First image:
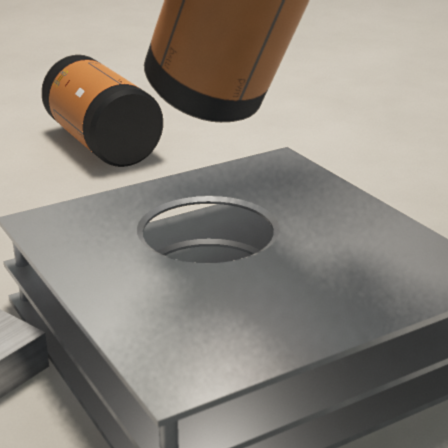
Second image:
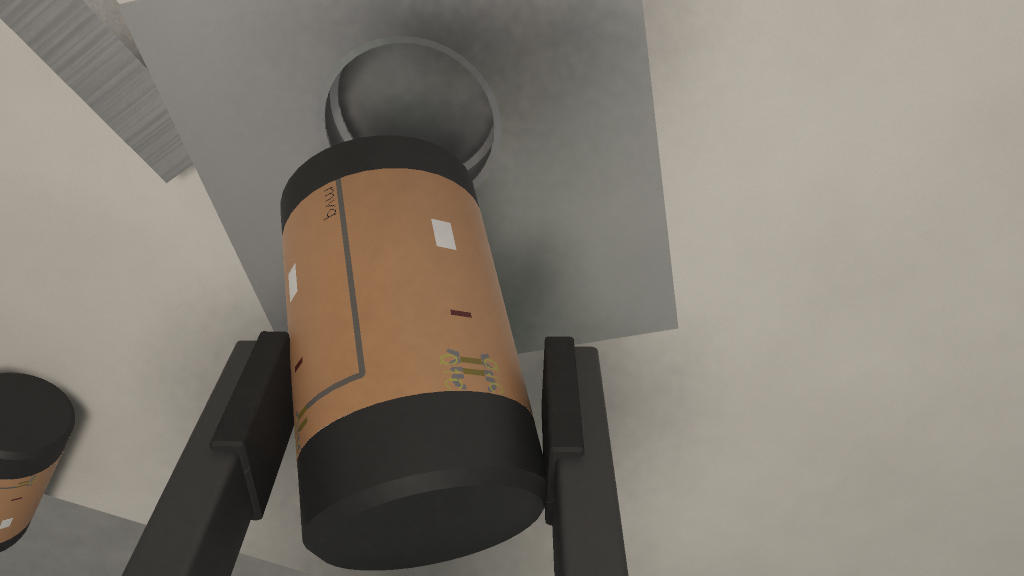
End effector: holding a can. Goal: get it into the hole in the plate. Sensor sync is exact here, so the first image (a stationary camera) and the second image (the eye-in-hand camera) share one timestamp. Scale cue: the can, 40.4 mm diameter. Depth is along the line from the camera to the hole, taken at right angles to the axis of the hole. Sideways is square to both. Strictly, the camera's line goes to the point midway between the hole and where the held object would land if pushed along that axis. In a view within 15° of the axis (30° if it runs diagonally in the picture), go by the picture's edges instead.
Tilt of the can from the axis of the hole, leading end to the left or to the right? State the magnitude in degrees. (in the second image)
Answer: left, 20 deg
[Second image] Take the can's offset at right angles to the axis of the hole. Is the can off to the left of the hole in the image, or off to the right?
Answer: It's off to the left.
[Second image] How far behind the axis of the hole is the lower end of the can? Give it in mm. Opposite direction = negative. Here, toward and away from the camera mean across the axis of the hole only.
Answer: -4.6
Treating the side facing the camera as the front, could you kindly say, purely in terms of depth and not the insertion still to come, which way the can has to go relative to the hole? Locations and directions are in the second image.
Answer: Toward the back
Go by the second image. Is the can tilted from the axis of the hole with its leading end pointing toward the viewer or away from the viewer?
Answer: toward
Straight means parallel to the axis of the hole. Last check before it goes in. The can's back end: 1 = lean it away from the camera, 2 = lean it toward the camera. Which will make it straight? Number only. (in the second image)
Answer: 2
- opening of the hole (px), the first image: (208, 227)
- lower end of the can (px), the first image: (201, 85)
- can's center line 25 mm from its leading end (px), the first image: (227, 21)
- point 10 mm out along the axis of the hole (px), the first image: (207, 201)
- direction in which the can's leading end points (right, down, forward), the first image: [-0.30, 0.67, 0.68]
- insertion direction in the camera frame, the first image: [0.02, 0.88, 0.48]
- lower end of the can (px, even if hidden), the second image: (379, 199)
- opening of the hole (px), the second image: (409, 129)
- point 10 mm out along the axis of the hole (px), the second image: (404, 144)
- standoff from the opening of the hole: 49.8 mm
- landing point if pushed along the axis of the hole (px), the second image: (407, 112)
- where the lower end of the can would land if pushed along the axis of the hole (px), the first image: (203, 221)
